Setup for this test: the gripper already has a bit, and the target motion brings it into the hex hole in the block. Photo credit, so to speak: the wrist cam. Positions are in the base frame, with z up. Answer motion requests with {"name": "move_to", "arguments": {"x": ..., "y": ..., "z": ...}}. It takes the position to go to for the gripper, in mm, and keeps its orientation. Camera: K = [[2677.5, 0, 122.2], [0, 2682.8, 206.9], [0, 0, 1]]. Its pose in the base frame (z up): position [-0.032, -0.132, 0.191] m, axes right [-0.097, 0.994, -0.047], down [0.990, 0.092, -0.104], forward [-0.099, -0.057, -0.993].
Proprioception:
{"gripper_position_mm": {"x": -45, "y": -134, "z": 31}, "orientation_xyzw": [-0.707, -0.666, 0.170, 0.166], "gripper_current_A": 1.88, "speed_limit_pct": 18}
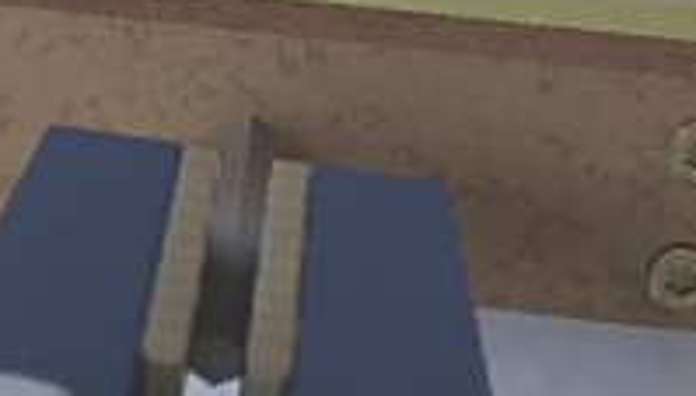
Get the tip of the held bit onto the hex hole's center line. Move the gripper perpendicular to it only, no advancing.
{"name": "move_to", "arguments": {"x": -43, "y": -134, "z": 30}}

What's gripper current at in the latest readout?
1.88 A

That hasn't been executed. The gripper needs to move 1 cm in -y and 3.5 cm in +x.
{"name": "move_to", "arguments": {"x": -10, "y": -144, "z": 31}}
